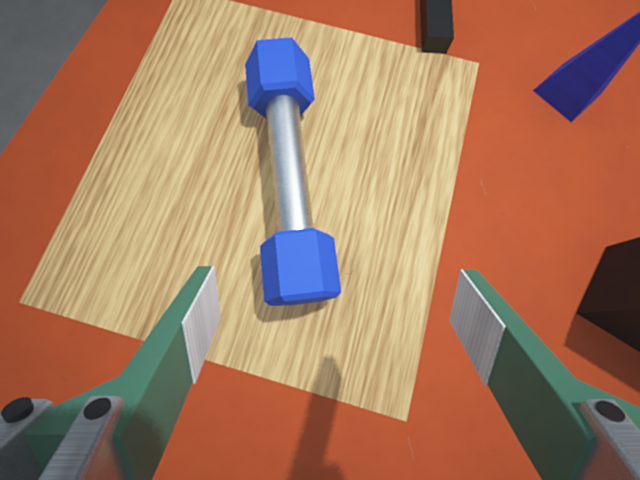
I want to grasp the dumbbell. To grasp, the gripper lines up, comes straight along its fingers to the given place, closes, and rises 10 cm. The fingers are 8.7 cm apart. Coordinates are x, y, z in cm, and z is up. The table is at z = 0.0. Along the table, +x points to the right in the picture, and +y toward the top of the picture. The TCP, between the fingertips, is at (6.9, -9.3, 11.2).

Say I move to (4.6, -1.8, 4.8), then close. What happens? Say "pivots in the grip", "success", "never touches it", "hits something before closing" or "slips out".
never touches it

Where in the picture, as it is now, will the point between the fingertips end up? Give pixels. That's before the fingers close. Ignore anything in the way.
(289, 180)

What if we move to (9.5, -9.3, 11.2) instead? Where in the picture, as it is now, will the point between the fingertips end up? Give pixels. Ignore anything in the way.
(407, 294)
